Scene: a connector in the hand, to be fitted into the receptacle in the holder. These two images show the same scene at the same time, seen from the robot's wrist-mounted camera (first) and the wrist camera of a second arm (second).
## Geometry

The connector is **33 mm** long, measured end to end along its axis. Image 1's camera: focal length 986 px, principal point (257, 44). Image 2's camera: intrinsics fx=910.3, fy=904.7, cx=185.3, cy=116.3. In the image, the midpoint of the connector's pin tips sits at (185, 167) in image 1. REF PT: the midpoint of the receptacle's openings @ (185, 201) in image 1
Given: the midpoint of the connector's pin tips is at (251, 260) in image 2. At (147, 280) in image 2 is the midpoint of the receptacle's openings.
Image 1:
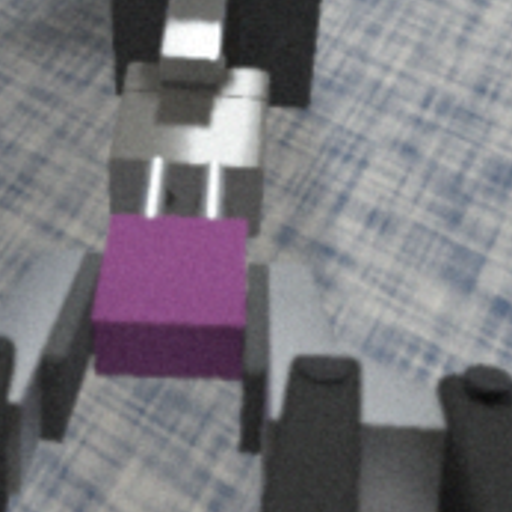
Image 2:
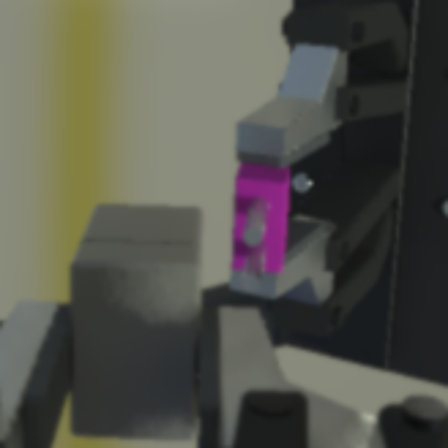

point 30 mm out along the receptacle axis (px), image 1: (164, 368)
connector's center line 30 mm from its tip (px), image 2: (264, 199)
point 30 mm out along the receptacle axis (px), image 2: (158, 217)
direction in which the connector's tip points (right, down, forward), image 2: [-0.15, 0.24, -0.96]
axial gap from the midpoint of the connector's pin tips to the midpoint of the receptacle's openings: 8.4 mm
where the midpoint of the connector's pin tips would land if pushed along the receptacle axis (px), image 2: (254, 280)
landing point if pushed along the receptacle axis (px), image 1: (190, 127)
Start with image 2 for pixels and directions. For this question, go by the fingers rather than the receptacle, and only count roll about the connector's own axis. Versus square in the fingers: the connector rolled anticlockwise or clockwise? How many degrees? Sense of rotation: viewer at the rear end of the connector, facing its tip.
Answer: 0°
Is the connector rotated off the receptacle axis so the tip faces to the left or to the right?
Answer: left
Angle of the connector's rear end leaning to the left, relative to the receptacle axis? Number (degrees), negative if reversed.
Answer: -7
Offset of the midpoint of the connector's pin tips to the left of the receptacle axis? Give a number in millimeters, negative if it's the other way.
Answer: -16.0
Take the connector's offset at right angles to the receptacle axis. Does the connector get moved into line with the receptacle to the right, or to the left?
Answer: left
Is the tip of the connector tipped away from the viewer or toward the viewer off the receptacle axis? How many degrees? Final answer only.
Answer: away, 2°
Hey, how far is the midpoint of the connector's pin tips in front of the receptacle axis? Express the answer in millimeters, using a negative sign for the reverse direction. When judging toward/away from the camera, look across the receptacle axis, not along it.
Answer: 0.7
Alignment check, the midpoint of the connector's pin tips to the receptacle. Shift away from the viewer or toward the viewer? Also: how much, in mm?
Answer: away, 0.7 mm
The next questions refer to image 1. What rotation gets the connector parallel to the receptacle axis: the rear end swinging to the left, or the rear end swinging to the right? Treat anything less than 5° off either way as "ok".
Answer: ok
